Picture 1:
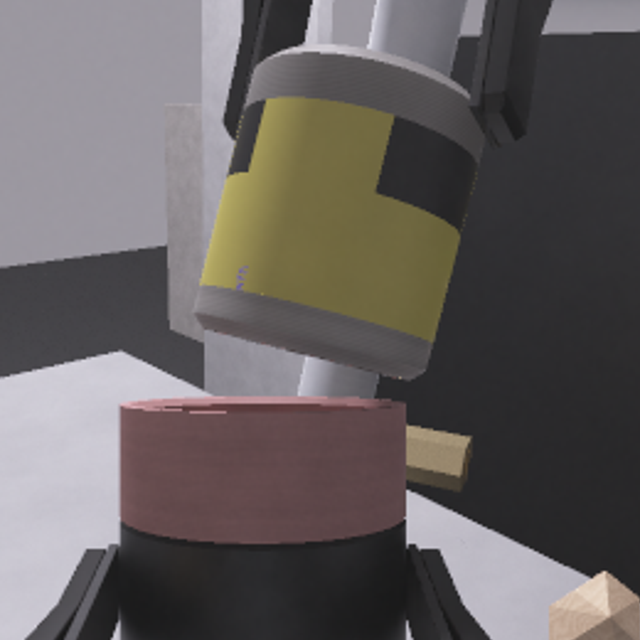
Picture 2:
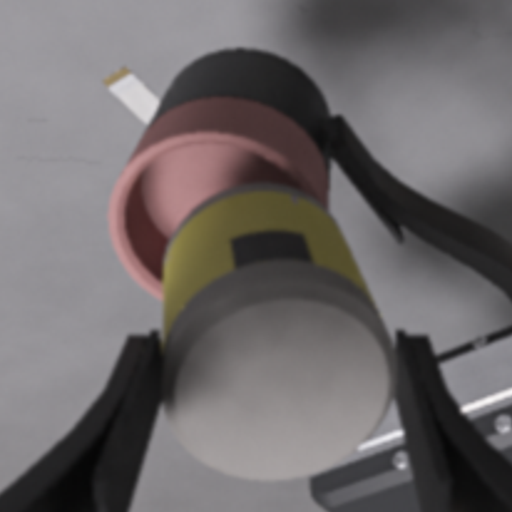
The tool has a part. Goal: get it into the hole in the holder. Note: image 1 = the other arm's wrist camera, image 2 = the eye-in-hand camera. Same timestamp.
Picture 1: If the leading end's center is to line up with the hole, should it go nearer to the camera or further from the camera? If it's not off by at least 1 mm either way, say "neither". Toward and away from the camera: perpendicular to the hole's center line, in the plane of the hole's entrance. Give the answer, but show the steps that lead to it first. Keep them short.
Picture 1: leading end at [305, 354], hole at [263, 402]
Picture 2: leading end at [256, 263], hole at [216, 231]
Let g be the gap along the axis, d the offset away from picture 1's camera, and s the offset to the right in picture 1
s ≈ 6.6 mm
In picture 1 it looks 7.4 mm out along the axis: 1.0 g + 0.06 d = 7.4
In picture 2 it looks 9.3 mm across the axis (right is positive): -0.74 d + 0.68 s = 9.3
Solving: g = 7.8 mm, d = -6.5 mm
Answer: further

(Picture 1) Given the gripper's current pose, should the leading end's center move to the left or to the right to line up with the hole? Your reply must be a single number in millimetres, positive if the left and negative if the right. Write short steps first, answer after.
Leading end at [305, 354], hole at [263, 402]
Gap along the axis ≈ 7.8 mm
Pushed straight in, it lands at [305, 405]
Its miss has a component of 41.9 px to the right
Scale that way ≈ 6.31 px/mm
Offset = 41.9 / 6.31 = 6.6 mm
Answer: 6.6
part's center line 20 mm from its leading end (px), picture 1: [337, 228]
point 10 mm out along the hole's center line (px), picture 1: [263, 341]
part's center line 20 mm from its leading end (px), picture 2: [267, 317]
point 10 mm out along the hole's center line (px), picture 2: [209, 259]
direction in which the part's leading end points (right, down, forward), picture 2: [-0.12, -0.35, 0.93]
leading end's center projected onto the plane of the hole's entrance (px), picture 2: [260, 241]

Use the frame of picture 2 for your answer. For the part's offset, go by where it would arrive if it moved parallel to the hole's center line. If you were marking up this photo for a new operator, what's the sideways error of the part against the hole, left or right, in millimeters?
Right, 9.3 mm

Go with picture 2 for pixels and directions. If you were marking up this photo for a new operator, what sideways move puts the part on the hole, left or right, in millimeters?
Left, 9.3 mm
